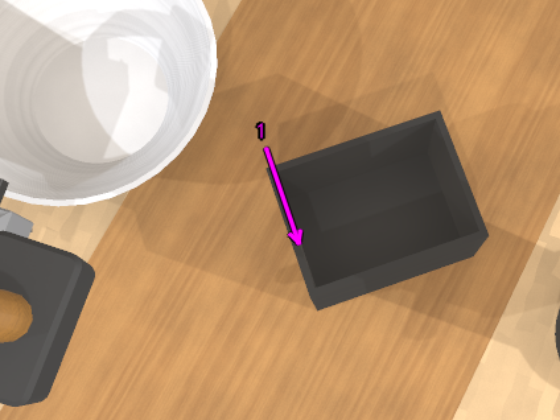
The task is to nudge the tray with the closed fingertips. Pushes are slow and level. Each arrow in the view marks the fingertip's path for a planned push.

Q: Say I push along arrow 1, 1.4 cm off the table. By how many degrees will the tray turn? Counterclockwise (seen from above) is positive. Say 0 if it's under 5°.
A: 30
